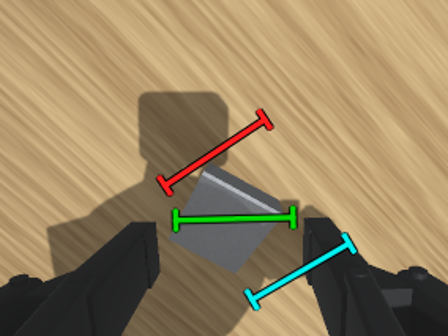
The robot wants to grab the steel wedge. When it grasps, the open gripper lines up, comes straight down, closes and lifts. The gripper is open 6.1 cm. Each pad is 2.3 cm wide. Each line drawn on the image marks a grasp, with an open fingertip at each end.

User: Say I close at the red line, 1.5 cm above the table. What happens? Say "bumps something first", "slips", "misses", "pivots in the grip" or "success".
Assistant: slips
